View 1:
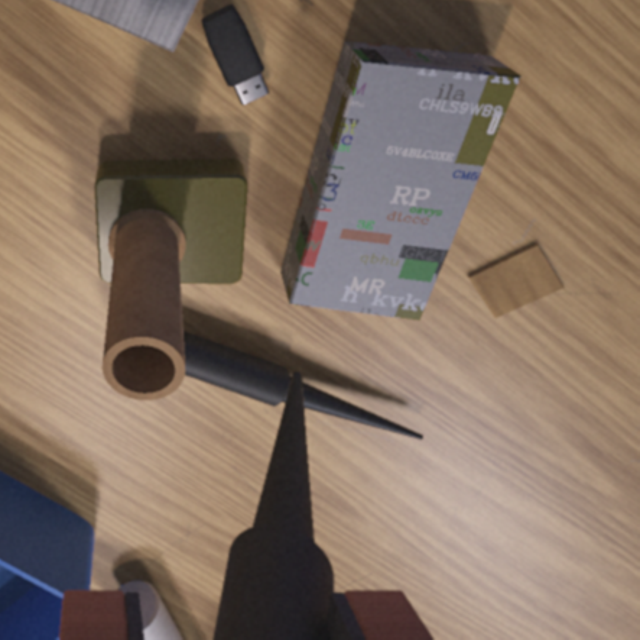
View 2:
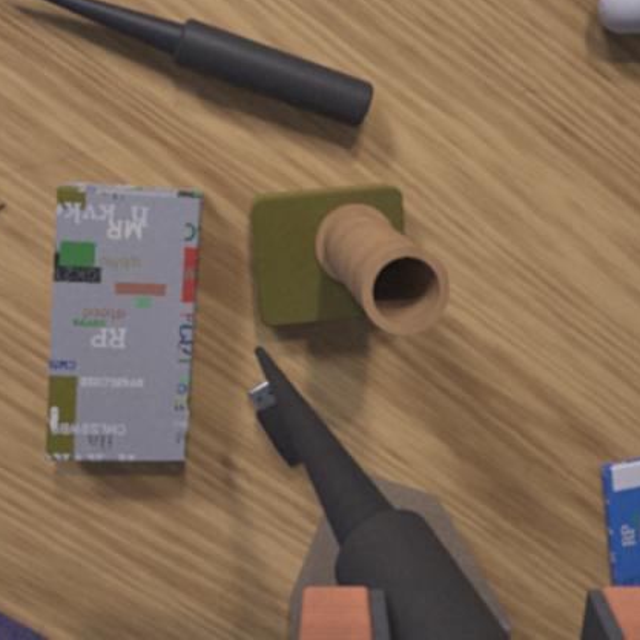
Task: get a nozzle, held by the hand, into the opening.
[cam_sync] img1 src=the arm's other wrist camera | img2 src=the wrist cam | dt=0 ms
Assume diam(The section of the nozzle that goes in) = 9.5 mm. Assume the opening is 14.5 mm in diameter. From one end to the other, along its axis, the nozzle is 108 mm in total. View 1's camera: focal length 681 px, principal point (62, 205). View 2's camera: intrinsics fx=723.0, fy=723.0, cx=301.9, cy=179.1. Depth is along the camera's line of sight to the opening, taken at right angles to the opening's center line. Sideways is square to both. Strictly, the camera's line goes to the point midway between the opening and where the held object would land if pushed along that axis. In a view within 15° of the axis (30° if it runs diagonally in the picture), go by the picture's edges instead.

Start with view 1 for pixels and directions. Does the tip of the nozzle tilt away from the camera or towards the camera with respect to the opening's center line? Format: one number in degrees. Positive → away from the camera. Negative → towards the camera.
14
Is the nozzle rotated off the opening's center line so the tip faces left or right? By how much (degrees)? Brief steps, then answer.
Tip at (297, 376)
50 mm back along its center line: (281, 549)
If it were straight, that would be at (359, 618)
The difference has a component of 73.3 px left
At about 7.36 px/mm, that's 73.3 / 7.36 = 10.0 mm
Its rear end leans asin(10.0 / 50) = 12° that way, so its tip points right
Answer: 12 degrees right
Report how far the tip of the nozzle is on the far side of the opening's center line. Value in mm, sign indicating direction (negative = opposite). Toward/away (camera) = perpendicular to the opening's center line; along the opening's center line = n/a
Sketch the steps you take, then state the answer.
View 1: tip at (297, 376), opening at (143, 369)
View 2: tip at (258, 350), opening at (406, 290)
Let g be the gap along the axis, d the offset away from view 1's camera, and s the offset to the right in view 1
s ≈ 32.5 mm
In view 1 it looks -0.4 mm out along the axis: 0.67 g + 0.73 d - 0.11 s = -0.4
In view 2 it looks -13.0 mm out along the axis: 0.35 g - 0.76 d - 0.55 s = -13.0
Solving: g = 7.8 mm, d = -2.8 mm
Answer: -2.8
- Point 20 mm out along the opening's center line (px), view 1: (141, 437)
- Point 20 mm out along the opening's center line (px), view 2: (435, 317)
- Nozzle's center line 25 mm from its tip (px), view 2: (304, 425)
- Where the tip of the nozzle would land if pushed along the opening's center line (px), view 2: (256, 338)
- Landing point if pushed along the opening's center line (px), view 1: (290, 350)
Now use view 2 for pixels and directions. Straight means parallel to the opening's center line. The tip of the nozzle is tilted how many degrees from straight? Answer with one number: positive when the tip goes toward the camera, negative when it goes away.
+17°
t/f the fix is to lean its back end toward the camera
true
